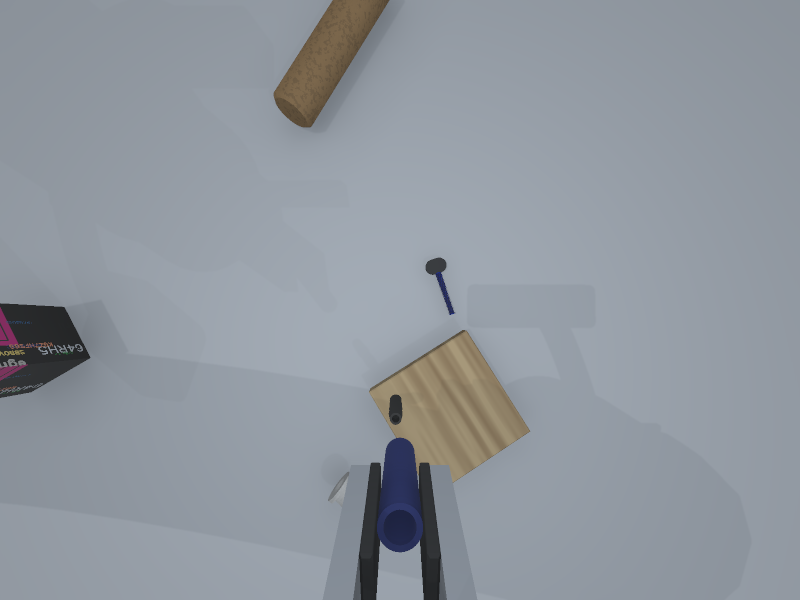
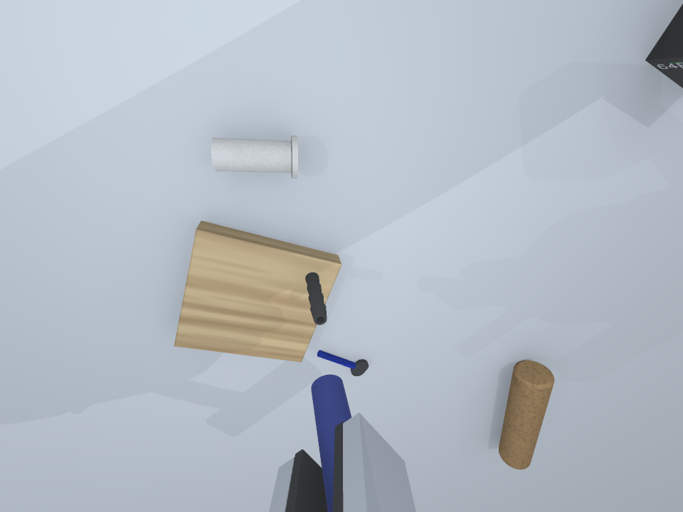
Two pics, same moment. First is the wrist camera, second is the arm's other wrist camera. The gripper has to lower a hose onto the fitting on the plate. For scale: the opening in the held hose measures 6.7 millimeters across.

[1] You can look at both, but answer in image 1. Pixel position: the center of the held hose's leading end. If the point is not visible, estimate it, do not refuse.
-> [400, 452]
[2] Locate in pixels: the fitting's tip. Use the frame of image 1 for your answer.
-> [395, 418]
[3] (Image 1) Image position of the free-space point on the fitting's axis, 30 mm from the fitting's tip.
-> [395, 449]
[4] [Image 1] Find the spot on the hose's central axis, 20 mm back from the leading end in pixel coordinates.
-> [400, 487]
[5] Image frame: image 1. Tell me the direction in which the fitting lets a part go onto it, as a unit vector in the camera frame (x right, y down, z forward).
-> [-0.01, 0.09, 1.00]
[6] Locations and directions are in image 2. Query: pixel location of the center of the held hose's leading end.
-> [327, 385]
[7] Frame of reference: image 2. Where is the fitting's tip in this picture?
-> [320, 319]
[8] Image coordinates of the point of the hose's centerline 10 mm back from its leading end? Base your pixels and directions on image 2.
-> [333, 417]
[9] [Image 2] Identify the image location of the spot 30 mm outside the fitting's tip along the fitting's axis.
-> [333, 387]
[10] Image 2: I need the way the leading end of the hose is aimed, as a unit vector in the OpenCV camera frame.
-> [-0.20, -0.46, 0.87]
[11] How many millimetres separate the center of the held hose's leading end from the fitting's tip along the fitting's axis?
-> 29.1 mm
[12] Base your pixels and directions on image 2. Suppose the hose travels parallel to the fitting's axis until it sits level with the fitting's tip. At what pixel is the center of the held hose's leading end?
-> [315, 320]
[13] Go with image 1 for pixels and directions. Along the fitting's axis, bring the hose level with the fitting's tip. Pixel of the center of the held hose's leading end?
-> [398, 421]
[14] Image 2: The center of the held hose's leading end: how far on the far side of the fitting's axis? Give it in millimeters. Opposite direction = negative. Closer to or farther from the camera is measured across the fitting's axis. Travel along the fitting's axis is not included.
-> -0.3
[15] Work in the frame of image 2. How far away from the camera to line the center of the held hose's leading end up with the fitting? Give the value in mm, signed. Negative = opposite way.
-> 0.3
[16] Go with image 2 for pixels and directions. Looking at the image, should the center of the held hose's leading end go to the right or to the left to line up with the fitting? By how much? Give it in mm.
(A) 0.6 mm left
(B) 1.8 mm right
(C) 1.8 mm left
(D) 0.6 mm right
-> B
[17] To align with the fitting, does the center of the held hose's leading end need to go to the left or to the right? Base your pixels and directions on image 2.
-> right
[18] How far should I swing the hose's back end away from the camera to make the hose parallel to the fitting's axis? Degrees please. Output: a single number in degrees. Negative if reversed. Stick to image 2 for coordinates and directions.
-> 0
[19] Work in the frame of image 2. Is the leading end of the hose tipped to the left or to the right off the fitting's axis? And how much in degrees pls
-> 1° left
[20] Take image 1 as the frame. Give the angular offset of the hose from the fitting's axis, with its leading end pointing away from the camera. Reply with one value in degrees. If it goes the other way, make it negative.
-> 0
